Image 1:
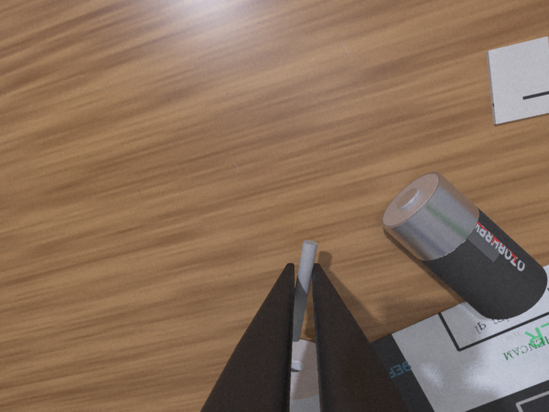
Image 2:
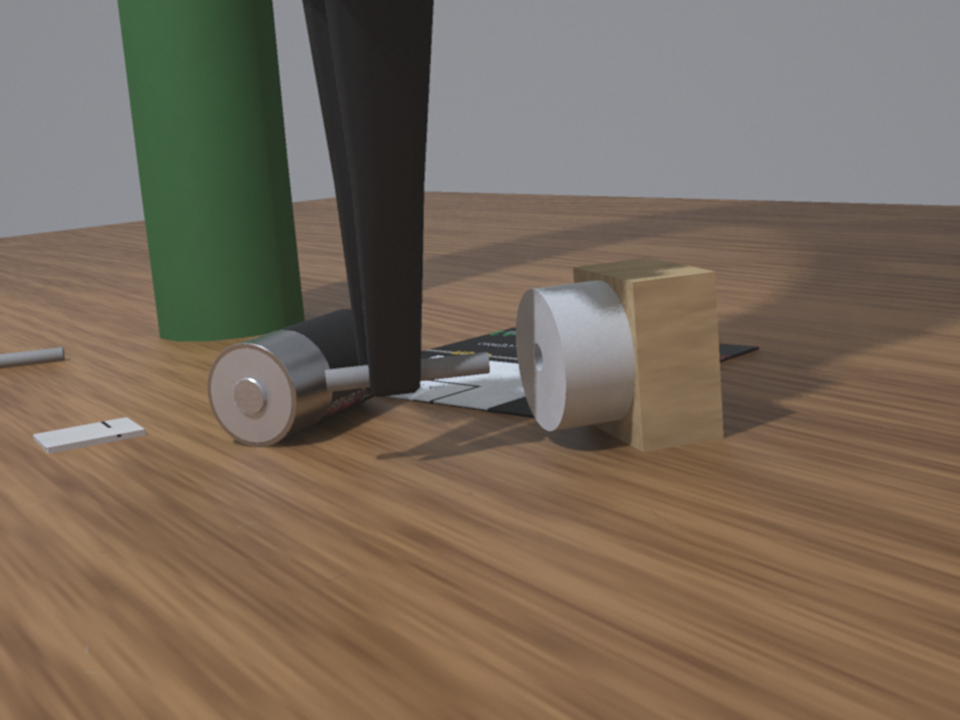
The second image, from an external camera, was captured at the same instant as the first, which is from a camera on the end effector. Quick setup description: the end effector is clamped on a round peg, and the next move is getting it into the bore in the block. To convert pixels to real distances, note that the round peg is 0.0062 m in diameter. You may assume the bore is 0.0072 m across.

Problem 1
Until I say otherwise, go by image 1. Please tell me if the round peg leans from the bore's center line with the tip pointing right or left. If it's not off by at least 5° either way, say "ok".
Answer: left

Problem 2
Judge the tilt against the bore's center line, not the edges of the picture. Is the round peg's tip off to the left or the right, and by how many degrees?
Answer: The left, 10°

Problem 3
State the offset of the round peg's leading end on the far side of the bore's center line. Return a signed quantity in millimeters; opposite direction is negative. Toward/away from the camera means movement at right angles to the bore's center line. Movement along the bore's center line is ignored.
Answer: -0.5
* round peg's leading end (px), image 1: (293,337)
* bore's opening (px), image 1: (294,366)
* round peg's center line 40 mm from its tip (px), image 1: (308,255)
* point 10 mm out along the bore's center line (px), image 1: (294,346)
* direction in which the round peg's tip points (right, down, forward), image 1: [-0.15, 0.97, 0.20]
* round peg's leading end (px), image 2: (488,362)
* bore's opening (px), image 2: (537,357)
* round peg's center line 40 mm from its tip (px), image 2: (347,378)
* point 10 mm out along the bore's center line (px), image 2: (504,361)
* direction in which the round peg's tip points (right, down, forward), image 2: [0.99, -0.11, 0.11]
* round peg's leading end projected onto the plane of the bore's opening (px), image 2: (538,355)
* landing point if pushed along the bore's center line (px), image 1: (293,367)

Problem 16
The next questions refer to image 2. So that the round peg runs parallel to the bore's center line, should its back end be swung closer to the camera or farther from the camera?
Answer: closer
